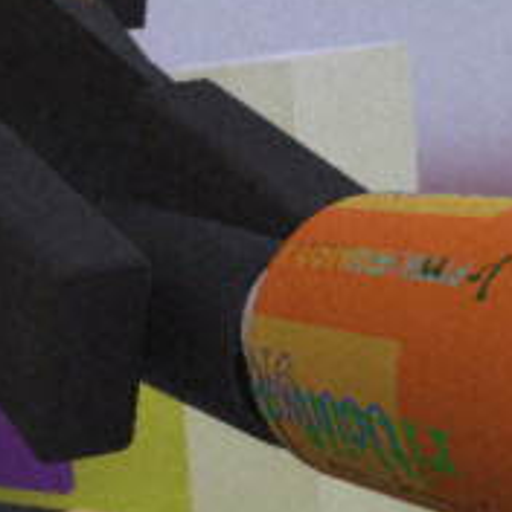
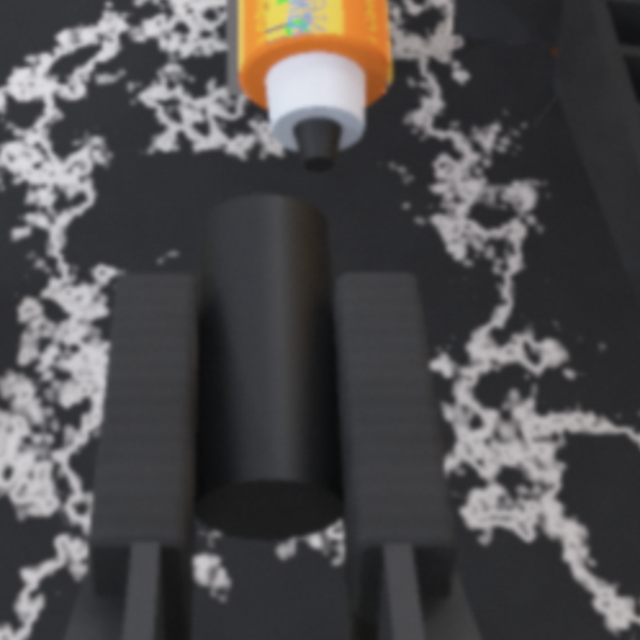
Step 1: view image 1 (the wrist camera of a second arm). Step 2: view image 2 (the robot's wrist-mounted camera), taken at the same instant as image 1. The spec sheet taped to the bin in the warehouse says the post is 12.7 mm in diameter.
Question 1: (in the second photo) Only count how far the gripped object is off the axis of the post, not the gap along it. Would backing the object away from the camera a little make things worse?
Yes

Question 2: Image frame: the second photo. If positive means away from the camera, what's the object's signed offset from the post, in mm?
+4 mm

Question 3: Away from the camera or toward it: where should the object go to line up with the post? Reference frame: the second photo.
Toward it

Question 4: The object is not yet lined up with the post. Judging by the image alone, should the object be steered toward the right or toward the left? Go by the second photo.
Toward the right

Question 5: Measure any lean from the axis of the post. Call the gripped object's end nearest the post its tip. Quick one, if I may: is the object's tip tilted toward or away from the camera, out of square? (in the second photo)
Away

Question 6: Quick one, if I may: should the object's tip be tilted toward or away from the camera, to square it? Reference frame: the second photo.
Toward

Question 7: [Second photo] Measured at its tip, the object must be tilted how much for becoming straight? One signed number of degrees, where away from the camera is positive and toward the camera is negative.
-5°
